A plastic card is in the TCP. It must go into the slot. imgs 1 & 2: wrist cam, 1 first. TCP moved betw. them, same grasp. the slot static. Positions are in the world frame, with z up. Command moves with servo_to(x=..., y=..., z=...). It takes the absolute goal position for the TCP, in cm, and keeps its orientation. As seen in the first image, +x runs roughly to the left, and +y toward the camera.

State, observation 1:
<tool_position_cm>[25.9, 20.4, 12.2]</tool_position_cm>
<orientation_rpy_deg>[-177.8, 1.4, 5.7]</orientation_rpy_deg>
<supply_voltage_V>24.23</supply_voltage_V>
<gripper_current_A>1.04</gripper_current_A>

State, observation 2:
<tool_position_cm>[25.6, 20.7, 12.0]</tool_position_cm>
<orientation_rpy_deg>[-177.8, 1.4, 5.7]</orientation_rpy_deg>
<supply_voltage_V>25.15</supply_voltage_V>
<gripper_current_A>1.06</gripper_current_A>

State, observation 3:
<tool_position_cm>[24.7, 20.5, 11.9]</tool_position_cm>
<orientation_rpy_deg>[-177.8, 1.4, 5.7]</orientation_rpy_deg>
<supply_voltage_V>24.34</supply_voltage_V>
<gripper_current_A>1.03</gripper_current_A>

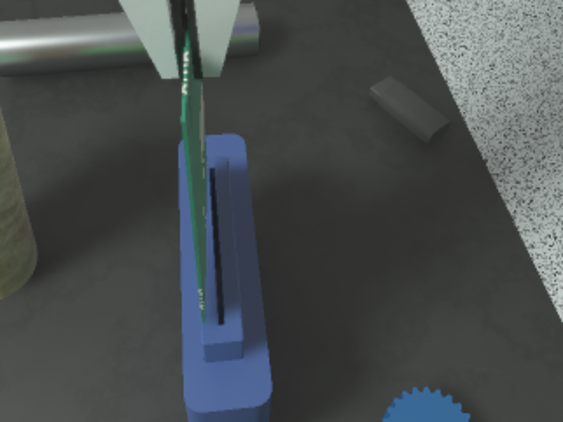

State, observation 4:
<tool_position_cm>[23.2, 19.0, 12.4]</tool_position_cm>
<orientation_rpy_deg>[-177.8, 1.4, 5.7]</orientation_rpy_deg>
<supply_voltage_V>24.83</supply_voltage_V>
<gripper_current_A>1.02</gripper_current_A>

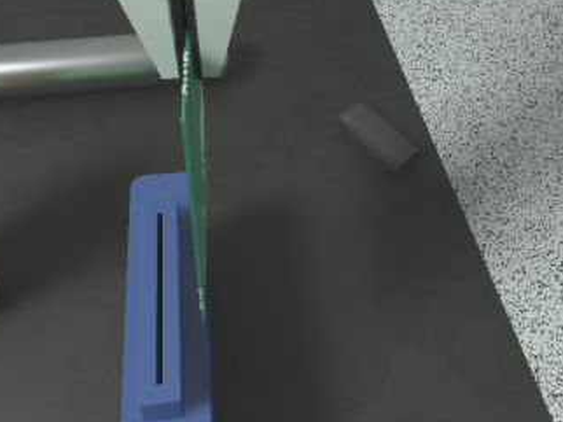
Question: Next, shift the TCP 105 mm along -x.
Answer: servo_to(x=12.7, y=19.0, z=12.4)
